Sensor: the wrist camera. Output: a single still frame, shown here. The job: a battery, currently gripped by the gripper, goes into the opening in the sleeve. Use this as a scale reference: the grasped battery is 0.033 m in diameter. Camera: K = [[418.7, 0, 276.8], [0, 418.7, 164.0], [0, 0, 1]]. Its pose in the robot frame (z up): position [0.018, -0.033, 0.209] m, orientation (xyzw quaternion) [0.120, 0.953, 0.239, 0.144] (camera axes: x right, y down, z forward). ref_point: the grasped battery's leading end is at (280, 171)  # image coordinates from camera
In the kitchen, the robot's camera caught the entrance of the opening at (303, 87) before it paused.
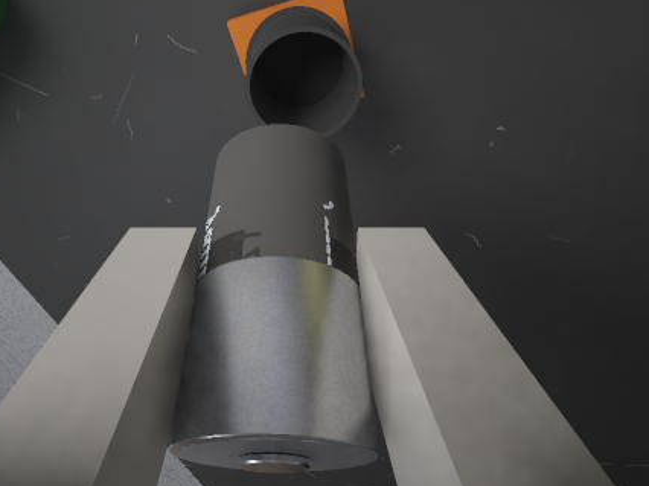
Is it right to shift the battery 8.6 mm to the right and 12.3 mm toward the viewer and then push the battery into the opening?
Not yet. Tilt the battery's tail end 4° to the right and 21° toward the viewer, pivoting on its leading end. Then make that move, and guide it straight in.

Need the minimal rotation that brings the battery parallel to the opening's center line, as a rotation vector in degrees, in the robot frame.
[19, -8, 5]

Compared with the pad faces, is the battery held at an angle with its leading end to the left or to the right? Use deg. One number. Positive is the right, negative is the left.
1

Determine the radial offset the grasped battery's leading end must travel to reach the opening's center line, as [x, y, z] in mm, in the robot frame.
[-10.6, -10.4, -2.5]

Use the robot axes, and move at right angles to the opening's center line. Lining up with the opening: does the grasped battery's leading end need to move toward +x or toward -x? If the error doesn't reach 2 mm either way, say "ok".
-x

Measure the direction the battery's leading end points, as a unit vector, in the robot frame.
[0.09, -0.34, -0.94]
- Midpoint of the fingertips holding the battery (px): (277, 268)
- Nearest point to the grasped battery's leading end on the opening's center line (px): (310, 122)
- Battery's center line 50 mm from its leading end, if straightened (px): (283, 322)
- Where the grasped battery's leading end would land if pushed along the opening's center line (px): (280, 127)
